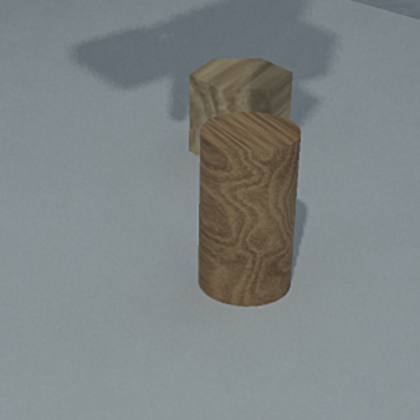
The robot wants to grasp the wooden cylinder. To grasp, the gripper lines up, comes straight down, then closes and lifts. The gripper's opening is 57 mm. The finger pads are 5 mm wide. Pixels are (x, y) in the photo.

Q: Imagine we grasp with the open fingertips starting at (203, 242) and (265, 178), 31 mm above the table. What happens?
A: It's held firmly, and lifts cleanly.
